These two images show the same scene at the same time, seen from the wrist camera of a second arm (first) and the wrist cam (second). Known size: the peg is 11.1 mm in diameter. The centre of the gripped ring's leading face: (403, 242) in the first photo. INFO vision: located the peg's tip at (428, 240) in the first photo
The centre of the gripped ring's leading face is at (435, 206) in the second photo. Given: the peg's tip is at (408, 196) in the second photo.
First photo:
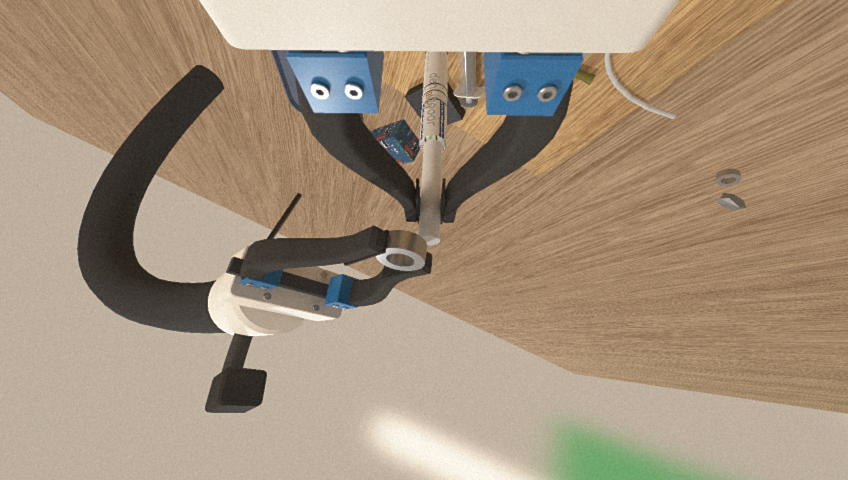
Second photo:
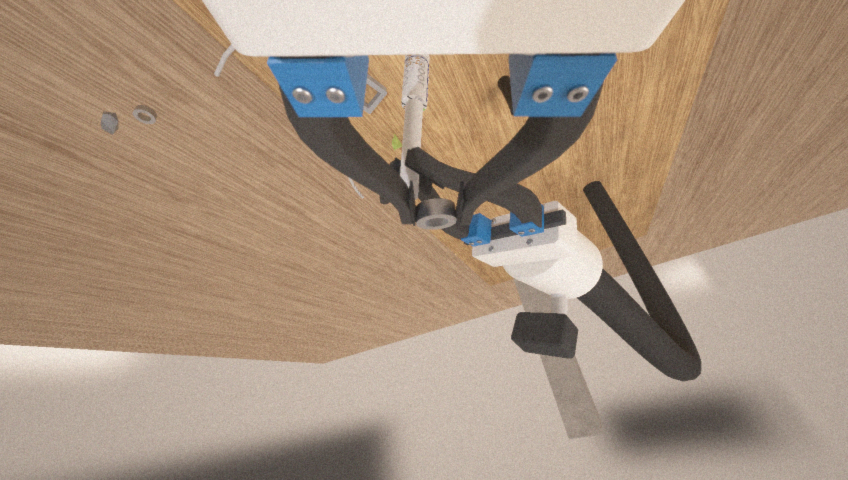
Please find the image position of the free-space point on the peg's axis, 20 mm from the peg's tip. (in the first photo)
(427, 278)
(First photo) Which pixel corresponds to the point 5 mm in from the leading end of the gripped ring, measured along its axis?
(402, 251)
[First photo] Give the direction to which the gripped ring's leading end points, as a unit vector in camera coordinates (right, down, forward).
[0.13, -0.85, 0.50]
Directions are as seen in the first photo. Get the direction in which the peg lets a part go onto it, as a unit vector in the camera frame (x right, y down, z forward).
[0.05, -0.90, 0.44]
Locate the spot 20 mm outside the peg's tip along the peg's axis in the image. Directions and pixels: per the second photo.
(406, 230)
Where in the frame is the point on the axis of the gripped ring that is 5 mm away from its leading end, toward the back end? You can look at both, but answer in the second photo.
(435, 215)
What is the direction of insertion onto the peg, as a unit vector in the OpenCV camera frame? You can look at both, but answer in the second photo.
[0.04, -0.96, 0.29]
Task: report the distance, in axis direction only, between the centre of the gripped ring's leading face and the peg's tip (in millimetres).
6.3 mm
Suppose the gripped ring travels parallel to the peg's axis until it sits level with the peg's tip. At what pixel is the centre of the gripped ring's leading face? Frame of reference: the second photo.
(435, 196)
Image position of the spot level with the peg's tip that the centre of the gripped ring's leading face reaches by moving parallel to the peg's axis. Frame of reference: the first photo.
(404, 230)
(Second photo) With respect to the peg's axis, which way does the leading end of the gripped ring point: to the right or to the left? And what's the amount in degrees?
Left, 7°
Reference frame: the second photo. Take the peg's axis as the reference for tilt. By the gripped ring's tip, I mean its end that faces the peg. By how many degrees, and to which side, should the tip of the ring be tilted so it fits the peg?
7° to the right
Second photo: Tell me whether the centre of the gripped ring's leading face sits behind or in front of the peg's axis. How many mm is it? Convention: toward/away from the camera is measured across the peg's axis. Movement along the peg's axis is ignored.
In front, 2.3 mm
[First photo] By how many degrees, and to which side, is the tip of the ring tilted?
5° to the right
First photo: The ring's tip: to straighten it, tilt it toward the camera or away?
Toward, by 4°.
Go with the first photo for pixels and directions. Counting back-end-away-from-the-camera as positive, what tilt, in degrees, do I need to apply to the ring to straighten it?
4 degrees
